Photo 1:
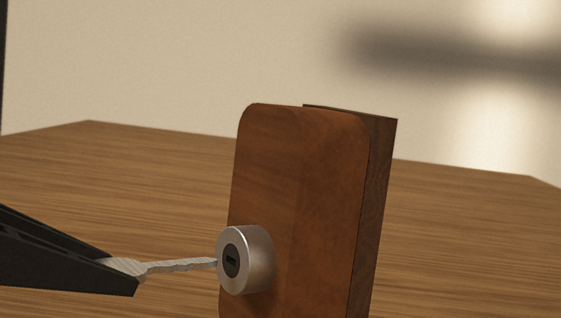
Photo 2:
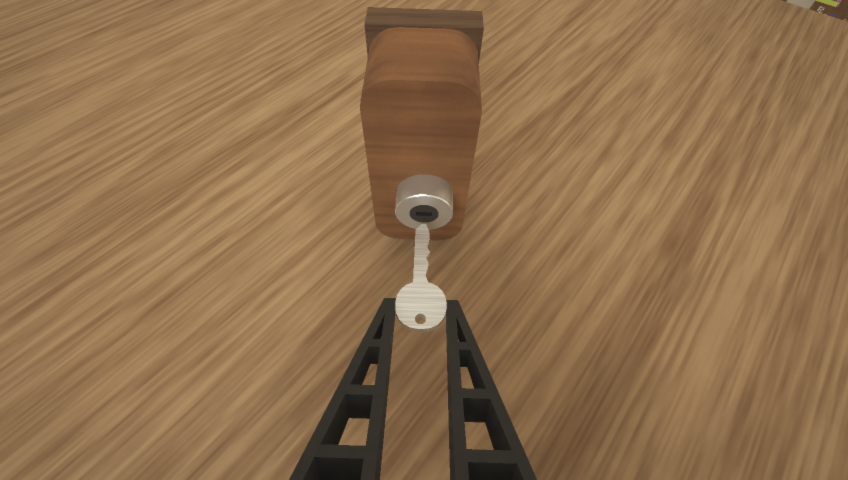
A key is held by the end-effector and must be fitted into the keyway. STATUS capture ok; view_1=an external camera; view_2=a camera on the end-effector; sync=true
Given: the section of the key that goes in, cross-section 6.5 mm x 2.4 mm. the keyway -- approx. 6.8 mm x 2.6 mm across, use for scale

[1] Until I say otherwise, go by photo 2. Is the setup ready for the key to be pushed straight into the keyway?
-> Yes. It's lined up and straight, so slide it straight in.
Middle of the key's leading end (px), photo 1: [216, 262]
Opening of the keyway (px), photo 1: [231, 260]
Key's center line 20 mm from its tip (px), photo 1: [163, 267]
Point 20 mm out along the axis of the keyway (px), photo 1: [180, 265]
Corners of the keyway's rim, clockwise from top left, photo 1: [226, 254], [236, 260], [235, 267], [225, 261]
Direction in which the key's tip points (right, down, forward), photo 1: [0.81, 0.02, 0.59]
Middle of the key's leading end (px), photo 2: [423, 225]
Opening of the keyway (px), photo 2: [424, 213]
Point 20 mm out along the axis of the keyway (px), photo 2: [422, 254]
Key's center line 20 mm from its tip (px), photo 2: [422, 267]
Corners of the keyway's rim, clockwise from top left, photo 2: [416, 211], [432, 212], [431, 216], [416, 215]
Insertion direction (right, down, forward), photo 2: [0.03, -0.84, 0.55]
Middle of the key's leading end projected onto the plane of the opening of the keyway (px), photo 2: [424, 213]
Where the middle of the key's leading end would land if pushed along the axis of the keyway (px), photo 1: [231, 260]
